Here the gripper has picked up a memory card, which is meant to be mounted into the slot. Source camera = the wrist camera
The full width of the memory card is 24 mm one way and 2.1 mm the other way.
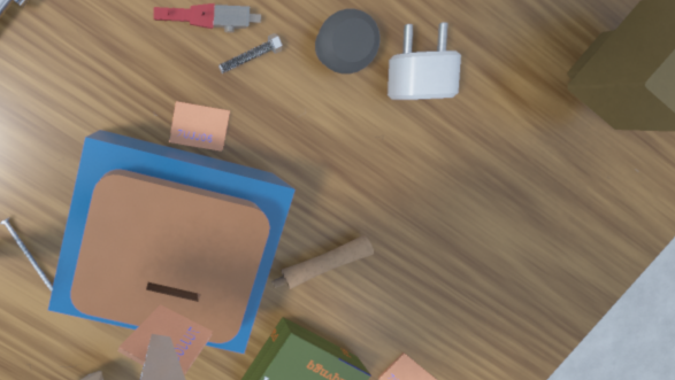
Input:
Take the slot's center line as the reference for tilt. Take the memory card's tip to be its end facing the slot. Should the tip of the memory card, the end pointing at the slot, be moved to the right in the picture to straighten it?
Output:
No
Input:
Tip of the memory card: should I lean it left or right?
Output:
Left.
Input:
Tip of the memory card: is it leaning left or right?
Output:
Right.
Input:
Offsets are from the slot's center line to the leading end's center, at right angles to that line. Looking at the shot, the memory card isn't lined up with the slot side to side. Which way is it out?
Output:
Right
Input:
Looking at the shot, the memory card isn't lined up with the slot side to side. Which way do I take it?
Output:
Left
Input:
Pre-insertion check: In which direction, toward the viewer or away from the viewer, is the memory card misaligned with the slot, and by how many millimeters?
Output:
Toward the viewer, 3.6 mm
